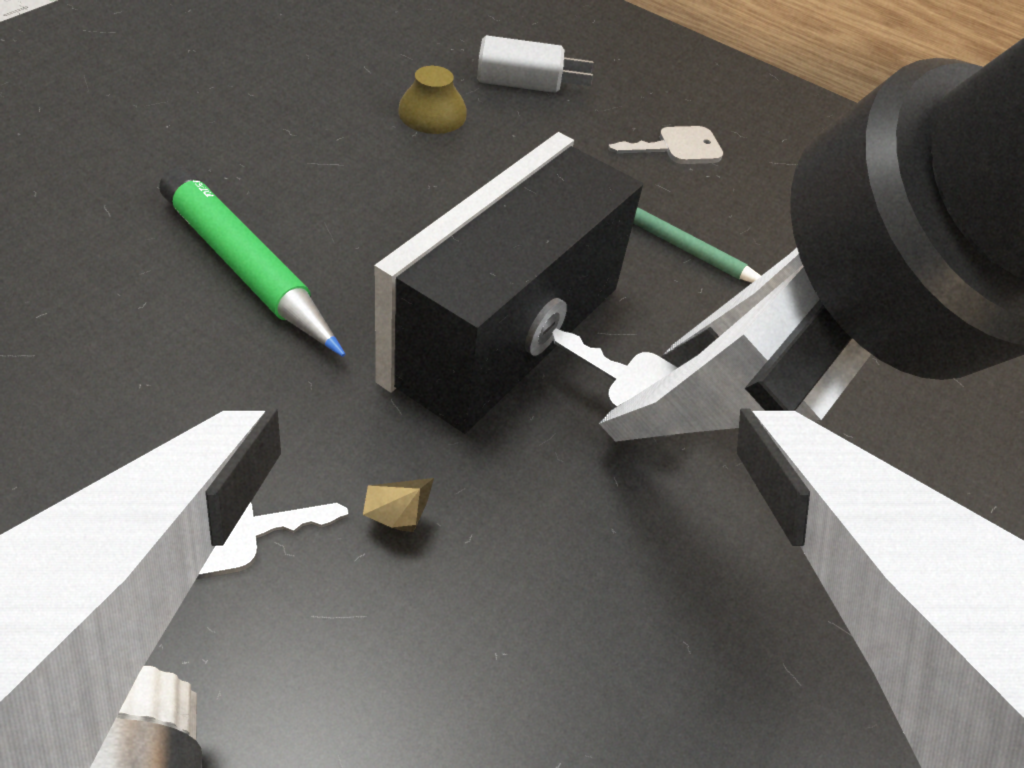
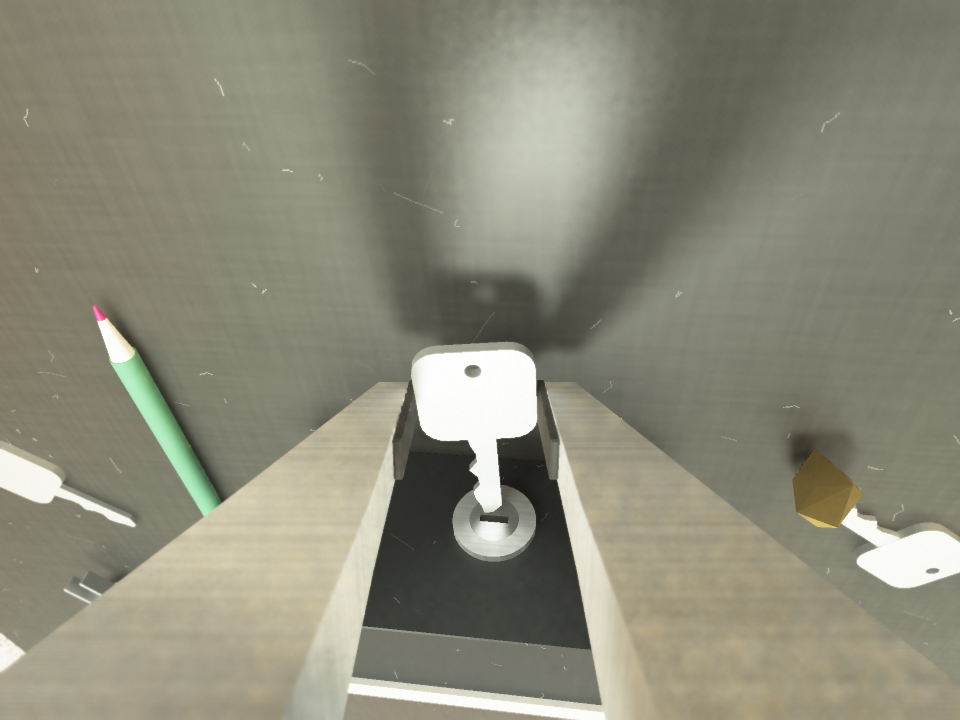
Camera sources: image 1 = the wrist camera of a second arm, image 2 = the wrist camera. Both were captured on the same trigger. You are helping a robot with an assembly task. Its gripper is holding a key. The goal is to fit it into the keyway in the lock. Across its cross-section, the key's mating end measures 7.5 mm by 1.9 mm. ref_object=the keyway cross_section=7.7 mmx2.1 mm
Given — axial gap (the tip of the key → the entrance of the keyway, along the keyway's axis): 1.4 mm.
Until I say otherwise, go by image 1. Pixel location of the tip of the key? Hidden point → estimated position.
(553, 331)
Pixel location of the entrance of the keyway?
(548, 328)
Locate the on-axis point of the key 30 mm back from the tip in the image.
(622, 373)
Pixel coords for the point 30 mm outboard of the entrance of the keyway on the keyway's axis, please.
(617, 369)
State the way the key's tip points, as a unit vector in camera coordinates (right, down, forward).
[-0.81, -0.52, 0.27]
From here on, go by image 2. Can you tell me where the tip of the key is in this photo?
(488, 509)
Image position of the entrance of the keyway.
(494, 518)
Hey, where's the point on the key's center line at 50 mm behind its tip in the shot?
(473, 373)
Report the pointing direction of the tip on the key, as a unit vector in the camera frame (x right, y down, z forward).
[0.08, 0.76, 0.65]
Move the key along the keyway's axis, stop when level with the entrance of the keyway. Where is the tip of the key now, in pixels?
(488, 512)
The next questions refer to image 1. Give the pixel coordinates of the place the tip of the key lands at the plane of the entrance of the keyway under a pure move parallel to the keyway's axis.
(550, 329)
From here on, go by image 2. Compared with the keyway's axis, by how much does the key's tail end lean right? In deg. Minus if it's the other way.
-1.4
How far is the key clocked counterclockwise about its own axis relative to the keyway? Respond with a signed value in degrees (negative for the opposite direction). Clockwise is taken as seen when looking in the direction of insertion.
7.1
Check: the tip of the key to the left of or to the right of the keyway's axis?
left
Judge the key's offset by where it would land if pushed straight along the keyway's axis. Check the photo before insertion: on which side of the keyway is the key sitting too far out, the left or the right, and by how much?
The left, 1.3 mm
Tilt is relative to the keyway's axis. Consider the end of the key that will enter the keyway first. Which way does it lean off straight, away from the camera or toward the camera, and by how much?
Toward the camera, 3.2°
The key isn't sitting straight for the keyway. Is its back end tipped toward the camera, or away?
Away
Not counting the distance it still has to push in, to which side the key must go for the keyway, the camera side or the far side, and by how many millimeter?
To the camera side, 2.2 mm.
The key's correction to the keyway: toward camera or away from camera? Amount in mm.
Toward camera, 2.2 mm.
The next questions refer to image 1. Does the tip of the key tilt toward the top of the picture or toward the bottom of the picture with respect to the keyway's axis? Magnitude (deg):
up, 0.5 degrees
